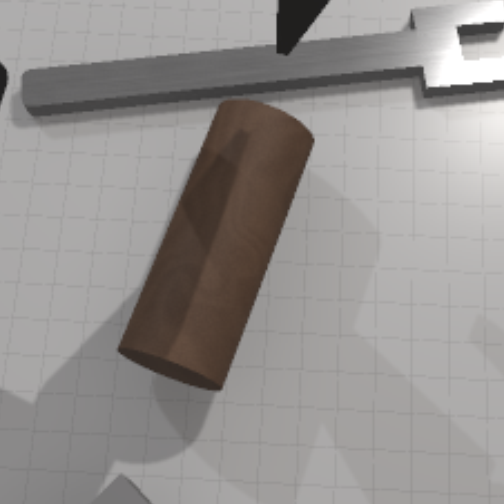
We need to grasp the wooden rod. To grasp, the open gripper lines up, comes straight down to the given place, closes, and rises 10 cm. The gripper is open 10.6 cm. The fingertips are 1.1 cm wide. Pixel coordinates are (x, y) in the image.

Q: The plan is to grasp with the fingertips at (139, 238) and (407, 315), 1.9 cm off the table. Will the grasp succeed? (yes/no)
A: yes
